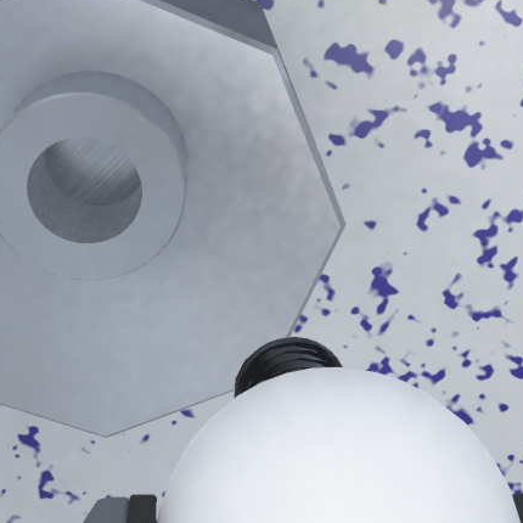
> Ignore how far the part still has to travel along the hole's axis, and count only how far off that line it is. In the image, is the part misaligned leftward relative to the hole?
No
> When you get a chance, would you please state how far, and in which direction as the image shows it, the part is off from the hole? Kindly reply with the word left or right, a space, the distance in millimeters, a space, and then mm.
right 27.6 mm
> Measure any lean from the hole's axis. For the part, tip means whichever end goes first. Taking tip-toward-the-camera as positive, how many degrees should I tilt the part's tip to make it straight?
8.4 degrees
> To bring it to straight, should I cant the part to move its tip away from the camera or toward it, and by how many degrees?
Tip toward the camera, 8.4°
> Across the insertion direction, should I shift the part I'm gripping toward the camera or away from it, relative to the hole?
I should shift it toward the camera.
